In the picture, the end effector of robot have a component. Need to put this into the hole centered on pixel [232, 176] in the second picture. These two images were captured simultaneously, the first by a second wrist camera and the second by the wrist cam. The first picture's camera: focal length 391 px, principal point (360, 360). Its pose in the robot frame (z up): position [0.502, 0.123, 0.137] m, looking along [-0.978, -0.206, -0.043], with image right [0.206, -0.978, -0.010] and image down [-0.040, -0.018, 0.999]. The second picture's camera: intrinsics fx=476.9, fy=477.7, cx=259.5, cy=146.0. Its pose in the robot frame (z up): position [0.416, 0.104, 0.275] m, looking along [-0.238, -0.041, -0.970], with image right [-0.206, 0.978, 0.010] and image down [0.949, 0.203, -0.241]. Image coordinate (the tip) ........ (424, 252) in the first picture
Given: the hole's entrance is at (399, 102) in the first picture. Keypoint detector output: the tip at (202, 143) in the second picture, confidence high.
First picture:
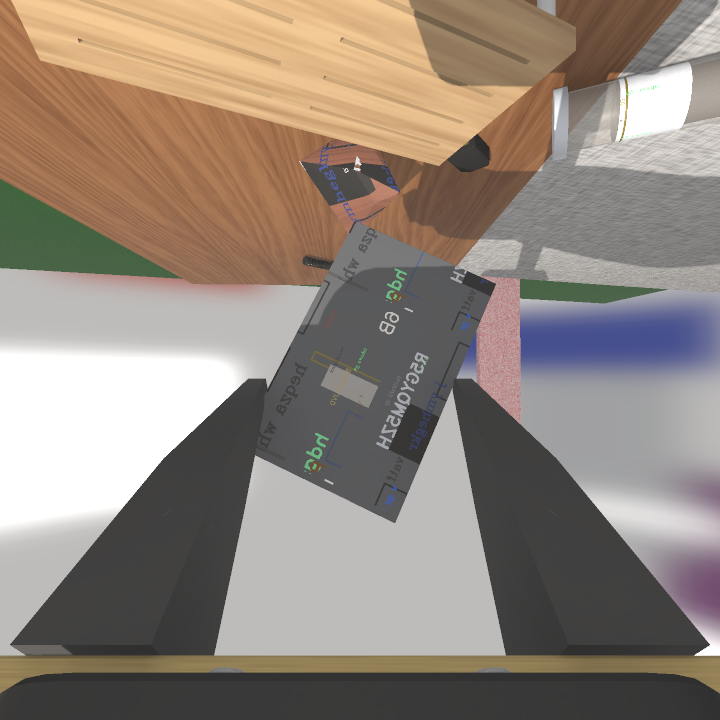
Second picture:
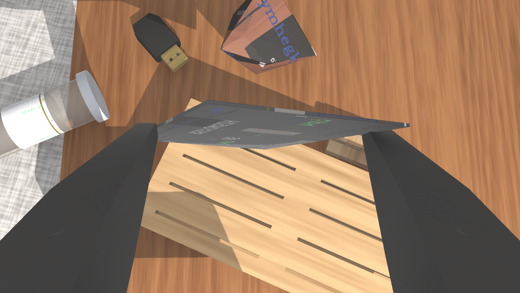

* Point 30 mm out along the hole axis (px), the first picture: (398, 186)
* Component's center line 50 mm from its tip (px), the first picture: (364, 380)
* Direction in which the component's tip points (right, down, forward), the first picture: [0.42, -0.89, 0.19]
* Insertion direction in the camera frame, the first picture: [0.01, -1.00, 0.04]
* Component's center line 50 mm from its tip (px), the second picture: (255, 130)
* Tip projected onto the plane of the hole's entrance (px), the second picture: (213, 169)
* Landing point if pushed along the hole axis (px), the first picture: (425, 109)
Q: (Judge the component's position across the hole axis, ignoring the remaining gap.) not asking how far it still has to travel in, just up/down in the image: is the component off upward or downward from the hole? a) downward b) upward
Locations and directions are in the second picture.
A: b
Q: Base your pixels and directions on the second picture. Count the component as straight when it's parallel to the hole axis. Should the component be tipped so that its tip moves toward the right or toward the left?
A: Its tip should move toward the right.
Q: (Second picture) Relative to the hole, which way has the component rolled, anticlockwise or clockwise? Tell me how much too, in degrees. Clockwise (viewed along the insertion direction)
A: Anticlockwise, 23°
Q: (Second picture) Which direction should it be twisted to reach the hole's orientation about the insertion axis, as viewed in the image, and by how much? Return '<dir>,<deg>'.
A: clockwise,23
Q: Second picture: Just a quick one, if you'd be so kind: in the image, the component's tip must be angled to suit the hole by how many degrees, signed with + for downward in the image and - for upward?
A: +8°
